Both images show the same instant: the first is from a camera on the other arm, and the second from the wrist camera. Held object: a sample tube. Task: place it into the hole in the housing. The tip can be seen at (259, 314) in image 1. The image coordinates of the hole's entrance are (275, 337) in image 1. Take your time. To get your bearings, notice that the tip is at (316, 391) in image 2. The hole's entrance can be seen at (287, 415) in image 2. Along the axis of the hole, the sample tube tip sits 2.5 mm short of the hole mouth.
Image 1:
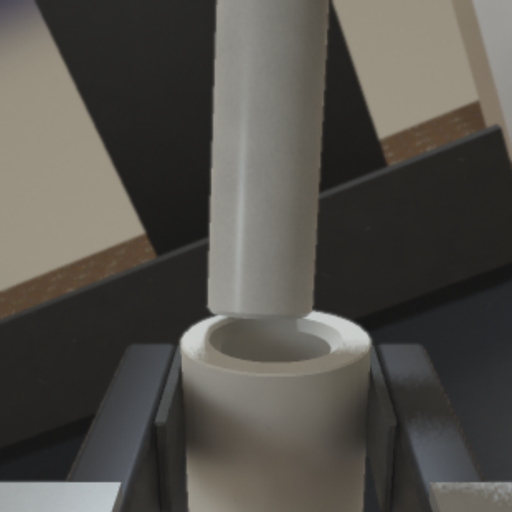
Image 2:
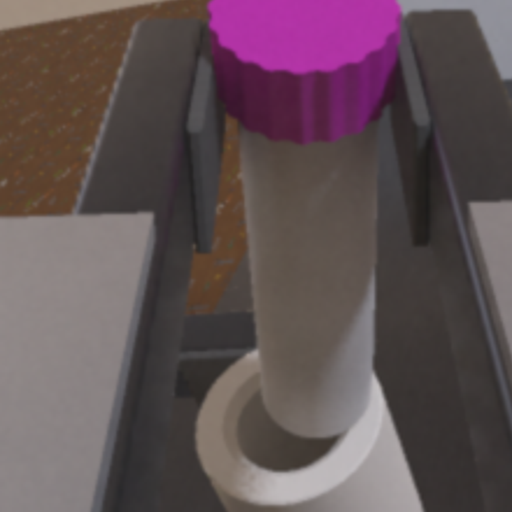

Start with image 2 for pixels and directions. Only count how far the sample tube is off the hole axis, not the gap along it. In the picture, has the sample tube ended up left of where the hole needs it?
No
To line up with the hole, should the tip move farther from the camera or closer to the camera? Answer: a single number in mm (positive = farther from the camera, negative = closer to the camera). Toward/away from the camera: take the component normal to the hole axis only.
-0.2
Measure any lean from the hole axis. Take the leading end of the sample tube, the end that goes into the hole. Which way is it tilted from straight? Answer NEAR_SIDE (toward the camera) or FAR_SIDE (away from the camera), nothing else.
FAR_SIDE
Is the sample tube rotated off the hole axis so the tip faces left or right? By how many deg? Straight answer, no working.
left, 11 deg
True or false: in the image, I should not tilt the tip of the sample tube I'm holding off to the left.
True
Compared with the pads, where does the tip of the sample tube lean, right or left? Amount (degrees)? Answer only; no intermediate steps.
0 deg
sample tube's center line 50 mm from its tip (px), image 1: (271, 26)
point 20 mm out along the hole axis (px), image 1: (275, 227)
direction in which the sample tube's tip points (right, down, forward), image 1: [-0.05, 0.98, 0.19]
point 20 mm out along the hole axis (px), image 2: (257, 346)
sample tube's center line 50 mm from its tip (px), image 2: (310, 206)
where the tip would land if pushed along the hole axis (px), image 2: (320, 399)
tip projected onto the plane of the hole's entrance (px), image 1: (259, 327)
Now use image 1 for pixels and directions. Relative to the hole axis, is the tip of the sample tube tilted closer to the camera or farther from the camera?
closer
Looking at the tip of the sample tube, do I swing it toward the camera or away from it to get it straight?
Away
